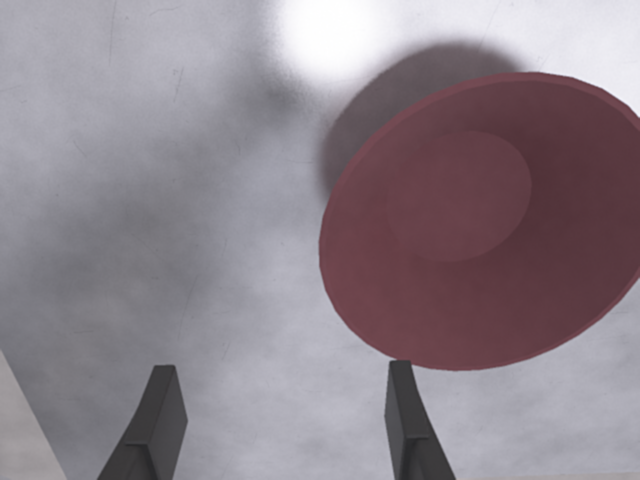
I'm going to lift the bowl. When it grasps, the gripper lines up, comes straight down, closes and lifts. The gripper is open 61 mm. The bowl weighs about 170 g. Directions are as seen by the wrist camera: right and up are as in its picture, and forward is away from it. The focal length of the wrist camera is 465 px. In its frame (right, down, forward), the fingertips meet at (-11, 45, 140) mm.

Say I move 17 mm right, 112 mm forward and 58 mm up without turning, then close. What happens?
It swings in the fingers, since they grip too far from its center of mass.

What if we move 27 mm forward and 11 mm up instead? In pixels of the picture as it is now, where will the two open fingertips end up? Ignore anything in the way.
(204, 338) and (375, 335)

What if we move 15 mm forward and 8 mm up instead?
(196, 354) and (379, 350)

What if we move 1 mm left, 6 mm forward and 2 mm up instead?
(184, 382) and (379, 378)

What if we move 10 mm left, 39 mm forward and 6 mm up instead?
(186, 344) and (345, 341)
